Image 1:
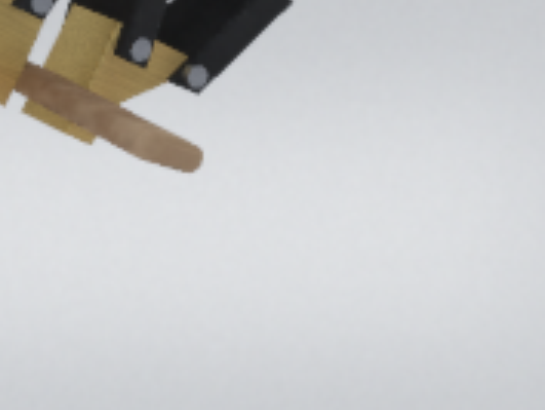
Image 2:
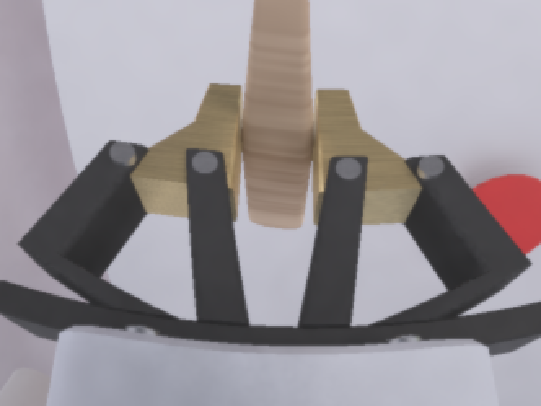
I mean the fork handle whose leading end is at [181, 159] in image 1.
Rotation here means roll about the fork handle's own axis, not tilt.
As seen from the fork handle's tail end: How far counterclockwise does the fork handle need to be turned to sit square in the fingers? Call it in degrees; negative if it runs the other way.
6
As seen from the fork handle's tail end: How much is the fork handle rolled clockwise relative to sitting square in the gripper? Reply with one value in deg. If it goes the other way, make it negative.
6
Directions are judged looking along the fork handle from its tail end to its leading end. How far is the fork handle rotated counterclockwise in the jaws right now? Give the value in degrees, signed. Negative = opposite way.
-6
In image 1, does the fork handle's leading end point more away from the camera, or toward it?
toward
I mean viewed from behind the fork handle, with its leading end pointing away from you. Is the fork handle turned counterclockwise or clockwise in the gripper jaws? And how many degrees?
clockwise, 6°
